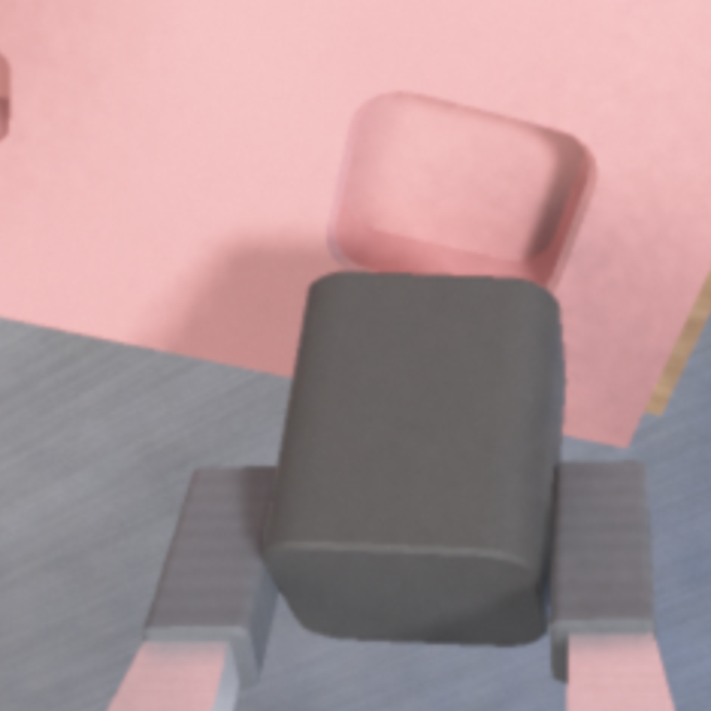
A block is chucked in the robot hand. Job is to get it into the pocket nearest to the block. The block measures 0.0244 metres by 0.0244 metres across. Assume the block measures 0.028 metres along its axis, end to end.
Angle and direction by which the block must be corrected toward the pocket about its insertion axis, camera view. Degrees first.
17° clockwise
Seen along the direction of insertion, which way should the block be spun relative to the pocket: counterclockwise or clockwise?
It should be spun clockwise.
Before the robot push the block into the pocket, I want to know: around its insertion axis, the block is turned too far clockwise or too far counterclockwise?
Too far counterclockwise
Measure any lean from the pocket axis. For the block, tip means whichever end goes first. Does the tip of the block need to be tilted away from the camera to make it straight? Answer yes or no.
yes
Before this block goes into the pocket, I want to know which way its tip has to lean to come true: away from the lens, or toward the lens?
Away from the lens
